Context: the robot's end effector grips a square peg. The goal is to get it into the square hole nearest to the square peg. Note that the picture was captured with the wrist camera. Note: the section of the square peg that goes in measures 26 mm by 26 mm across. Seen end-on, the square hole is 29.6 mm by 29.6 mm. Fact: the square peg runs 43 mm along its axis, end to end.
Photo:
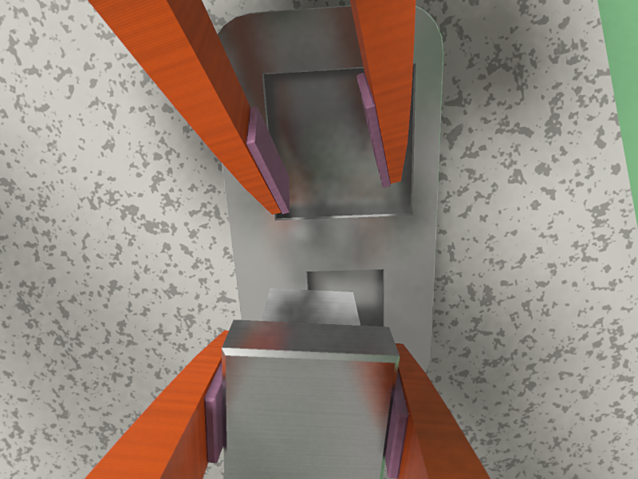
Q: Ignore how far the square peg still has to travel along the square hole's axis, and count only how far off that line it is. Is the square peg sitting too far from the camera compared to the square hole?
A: No

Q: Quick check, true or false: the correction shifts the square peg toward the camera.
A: False

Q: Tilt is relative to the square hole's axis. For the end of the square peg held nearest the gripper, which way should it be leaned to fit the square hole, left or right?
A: left

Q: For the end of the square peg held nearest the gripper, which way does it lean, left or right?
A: right

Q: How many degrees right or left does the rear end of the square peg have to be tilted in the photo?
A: 3° left.

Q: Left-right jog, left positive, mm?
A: -12.7 mm

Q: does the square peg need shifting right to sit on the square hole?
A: yes

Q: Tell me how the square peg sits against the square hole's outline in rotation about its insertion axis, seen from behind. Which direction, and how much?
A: Clockwise, 6 degrees
